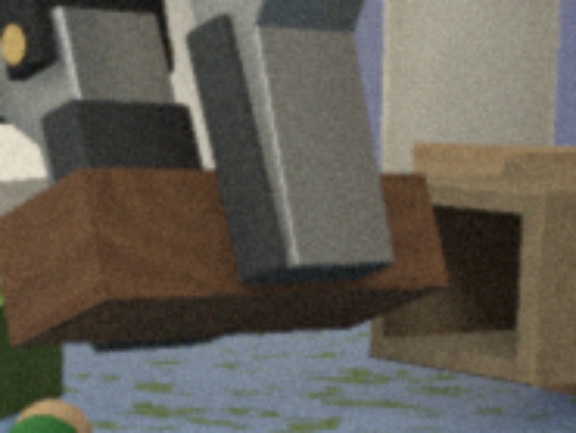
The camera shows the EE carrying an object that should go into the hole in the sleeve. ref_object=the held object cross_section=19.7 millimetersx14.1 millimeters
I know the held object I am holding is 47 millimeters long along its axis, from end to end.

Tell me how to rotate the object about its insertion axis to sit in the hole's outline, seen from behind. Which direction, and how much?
Clockwise, 22 degrees

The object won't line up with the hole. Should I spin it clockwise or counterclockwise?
Spin it 22° clockwise.

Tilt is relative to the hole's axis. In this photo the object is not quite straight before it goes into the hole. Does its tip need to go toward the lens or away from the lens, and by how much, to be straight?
Away from the lens, 4°

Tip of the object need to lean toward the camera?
No

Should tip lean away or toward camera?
away

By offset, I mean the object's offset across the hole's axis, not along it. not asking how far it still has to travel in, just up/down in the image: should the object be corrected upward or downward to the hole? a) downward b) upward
a

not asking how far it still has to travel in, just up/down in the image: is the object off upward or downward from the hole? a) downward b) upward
b

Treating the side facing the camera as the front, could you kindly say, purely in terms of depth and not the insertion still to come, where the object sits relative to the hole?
Behind it

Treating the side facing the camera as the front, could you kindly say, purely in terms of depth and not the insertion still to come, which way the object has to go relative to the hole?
Toward the front

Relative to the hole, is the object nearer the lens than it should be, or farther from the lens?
Farther
